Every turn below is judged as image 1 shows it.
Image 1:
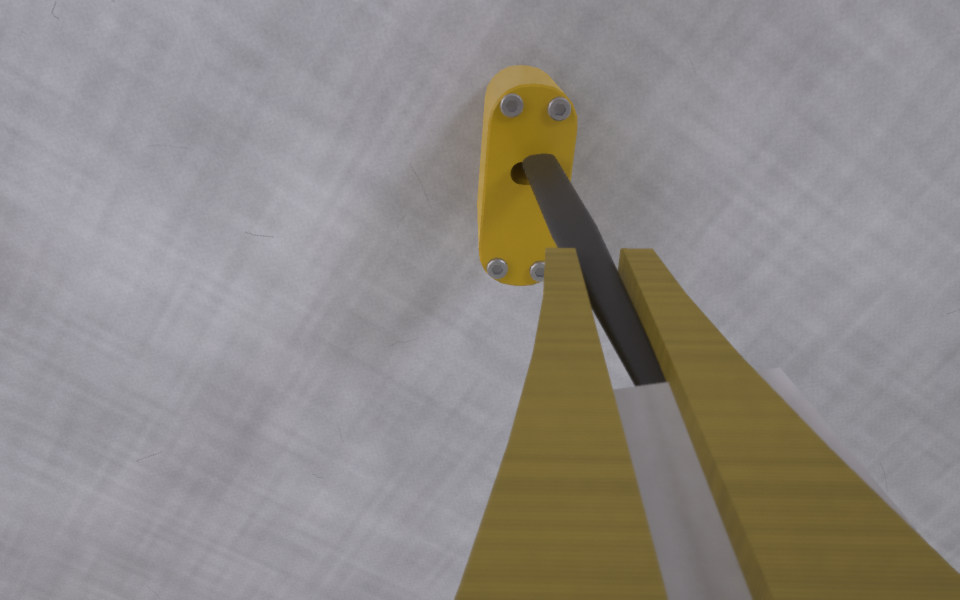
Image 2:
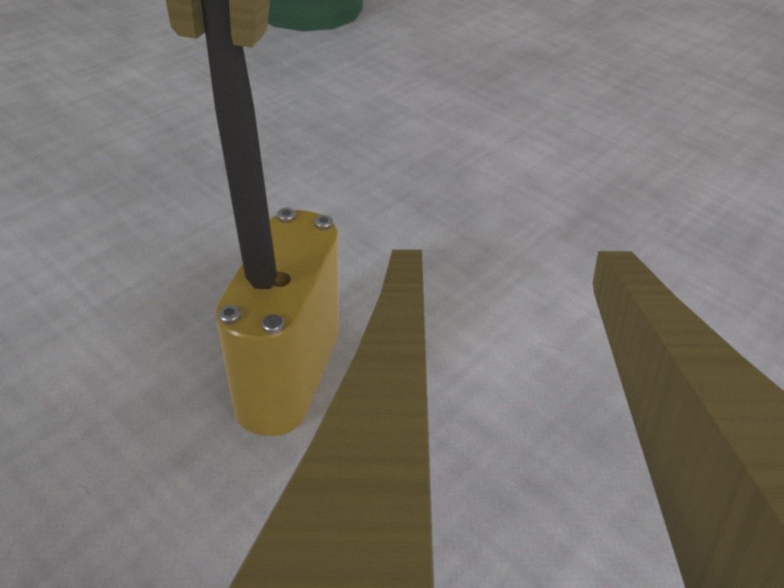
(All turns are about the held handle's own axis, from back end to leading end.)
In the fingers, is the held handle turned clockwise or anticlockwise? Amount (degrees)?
7° anticlockwise
